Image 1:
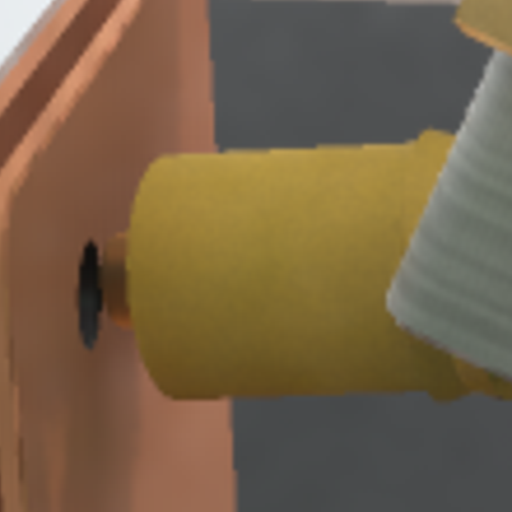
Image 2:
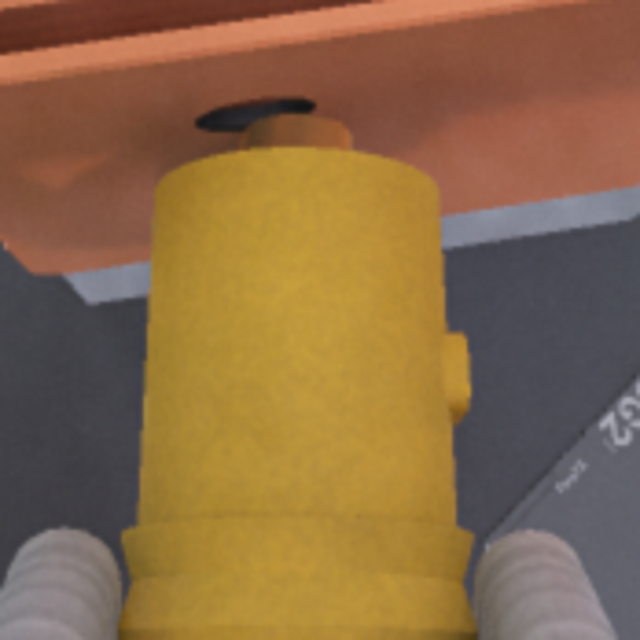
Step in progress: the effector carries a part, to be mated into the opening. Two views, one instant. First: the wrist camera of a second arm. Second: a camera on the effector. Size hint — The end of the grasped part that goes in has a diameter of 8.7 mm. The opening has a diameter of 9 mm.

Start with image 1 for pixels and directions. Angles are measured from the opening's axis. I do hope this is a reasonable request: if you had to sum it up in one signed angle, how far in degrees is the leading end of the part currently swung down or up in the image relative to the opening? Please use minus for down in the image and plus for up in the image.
-3°

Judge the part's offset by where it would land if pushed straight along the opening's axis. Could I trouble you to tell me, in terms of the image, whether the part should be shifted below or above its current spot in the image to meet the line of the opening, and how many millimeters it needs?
Below, 1.3 mm

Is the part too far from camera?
Yes

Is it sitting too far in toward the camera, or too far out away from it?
Too far out away from it

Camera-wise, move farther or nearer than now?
Nearer

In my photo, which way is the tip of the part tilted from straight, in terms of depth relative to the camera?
Away from the camera

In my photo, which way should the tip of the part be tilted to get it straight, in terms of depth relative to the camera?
Toward the camera
